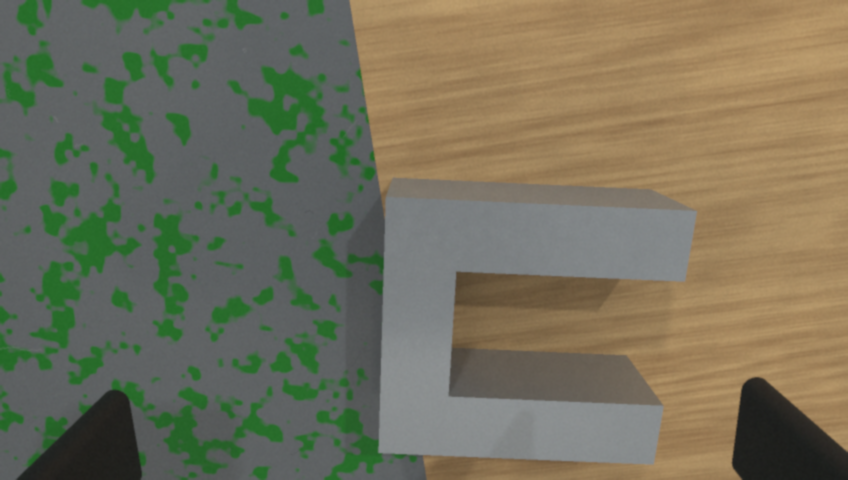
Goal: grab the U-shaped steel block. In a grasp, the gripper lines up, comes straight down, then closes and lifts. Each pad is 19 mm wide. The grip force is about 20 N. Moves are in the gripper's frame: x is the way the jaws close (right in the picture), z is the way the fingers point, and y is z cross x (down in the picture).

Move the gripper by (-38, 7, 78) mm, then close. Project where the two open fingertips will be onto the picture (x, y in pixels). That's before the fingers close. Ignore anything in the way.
(143, 310) and (479, 303)

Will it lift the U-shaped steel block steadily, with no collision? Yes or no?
Yes

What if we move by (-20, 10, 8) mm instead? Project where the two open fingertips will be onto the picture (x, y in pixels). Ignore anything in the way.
(63, 459) and (601, 449)

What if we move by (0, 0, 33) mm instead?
(207, 351) and (660, 341)

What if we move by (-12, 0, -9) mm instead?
(43, 464) and (687, 453)

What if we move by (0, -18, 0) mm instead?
(123, 341) and (745, 328)

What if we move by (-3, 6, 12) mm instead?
(158, 425) and (682, 415)
